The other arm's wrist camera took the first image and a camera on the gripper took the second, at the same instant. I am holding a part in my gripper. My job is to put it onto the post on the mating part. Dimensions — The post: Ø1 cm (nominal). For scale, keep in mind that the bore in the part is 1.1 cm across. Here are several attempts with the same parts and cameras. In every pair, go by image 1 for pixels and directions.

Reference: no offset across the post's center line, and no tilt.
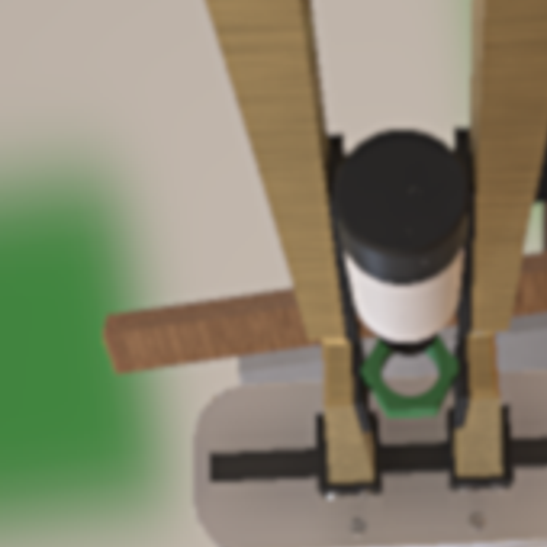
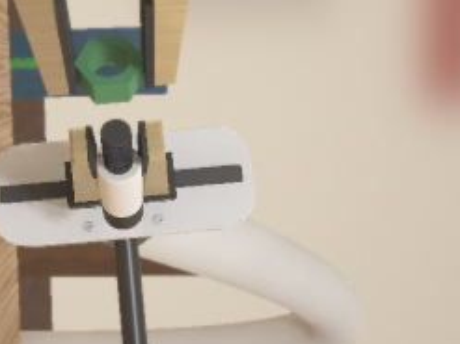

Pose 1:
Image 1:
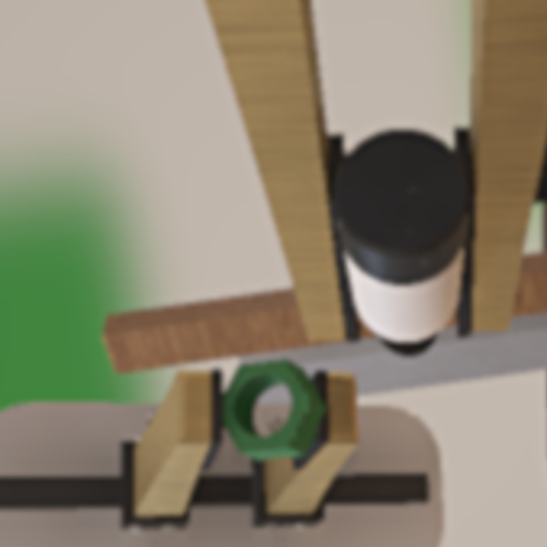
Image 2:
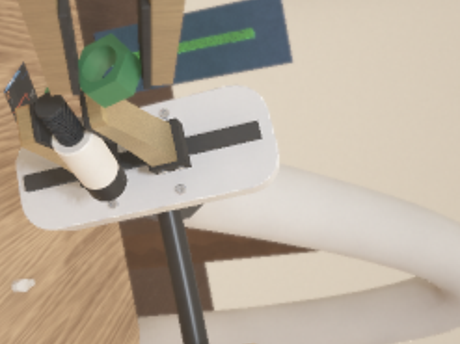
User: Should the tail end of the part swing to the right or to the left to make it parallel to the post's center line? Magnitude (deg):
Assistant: 15° left

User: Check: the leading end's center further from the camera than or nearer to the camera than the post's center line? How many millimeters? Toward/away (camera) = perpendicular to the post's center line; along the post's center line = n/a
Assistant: 1 mm nearer

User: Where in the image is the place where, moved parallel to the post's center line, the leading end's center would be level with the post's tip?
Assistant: x=249, y=388

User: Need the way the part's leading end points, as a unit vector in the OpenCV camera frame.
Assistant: [-0.30, -0.19, -0.93]

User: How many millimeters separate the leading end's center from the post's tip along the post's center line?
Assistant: 14 mm

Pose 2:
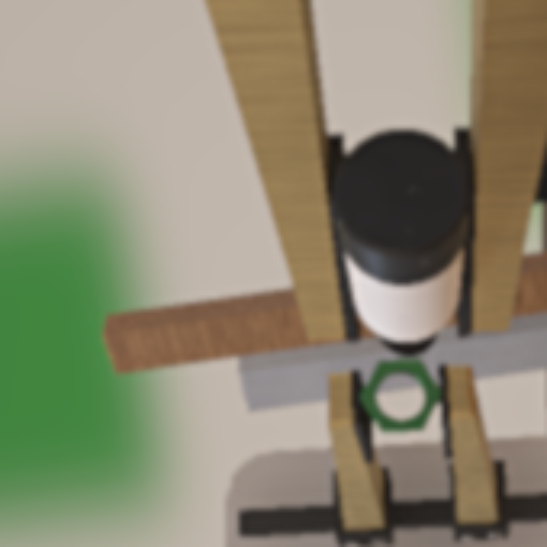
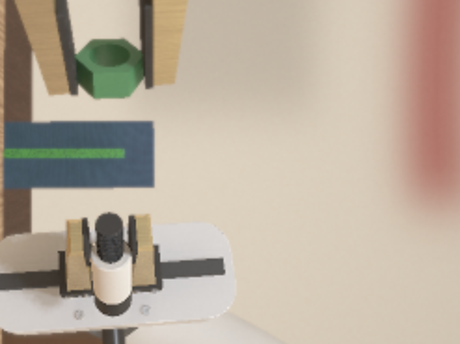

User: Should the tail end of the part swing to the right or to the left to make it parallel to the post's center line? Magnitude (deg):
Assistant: 2° right

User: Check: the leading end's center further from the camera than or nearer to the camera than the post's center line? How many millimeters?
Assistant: 3 mm further

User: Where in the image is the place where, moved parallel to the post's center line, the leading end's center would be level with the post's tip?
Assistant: x=393, y=309

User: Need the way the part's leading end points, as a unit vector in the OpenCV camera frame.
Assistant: [0.02, -0.07, -1.00]

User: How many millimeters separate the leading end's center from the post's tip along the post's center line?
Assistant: 65 mm
